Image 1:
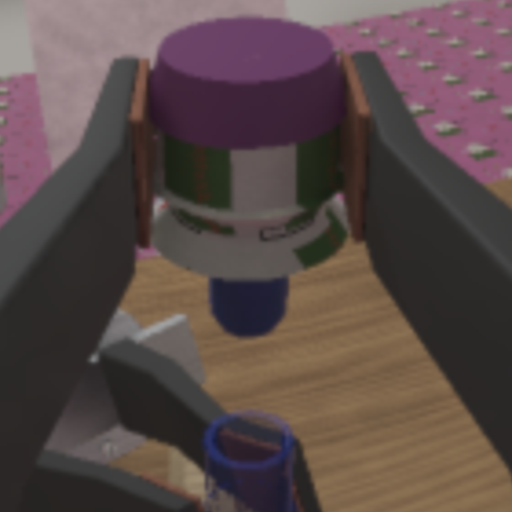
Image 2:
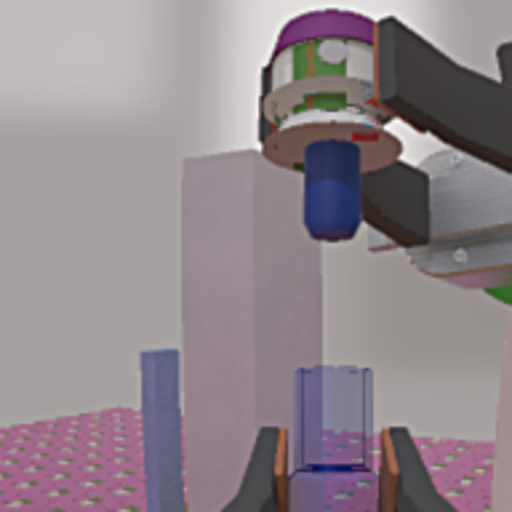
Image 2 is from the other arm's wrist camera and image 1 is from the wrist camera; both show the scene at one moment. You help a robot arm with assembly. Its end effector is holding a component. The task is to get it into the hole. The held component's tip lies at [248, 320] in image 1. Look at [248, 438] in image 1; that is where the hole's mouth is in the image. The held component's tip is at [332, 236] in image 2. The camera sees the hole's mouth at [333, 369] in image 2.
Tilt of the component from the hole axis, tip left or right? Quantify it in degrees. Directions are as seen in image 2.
0°
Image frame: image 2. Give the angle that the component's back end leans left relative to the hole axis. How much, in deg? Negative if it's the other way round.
0
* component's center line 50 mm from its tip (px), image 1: [246, 62]
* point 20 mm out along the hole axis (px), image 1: [248, 363]
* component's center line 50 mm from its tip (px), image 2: [331, 45]
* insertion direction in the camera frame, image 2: [0.00, 0.98, -0.17]
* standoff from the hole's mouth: 30 mm
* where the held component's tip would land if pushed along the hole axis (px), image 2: [333, 369]
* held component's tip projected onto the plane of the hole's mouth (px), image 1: [249, 438]
